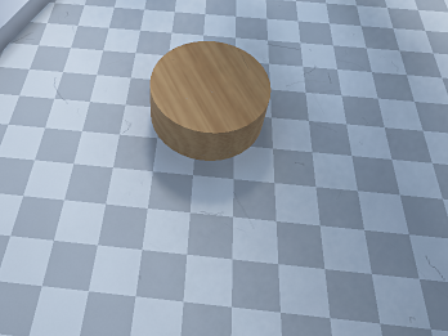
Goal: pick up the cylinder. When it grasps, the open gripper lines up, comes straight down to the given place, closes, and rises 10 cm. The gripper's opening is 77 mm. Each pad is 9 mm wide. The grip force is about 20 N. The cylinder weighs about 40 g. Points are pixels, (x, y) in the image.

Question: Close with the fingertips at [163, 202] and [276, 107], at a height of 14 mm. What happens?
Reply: A finger catches its edge, and pushes it aside.
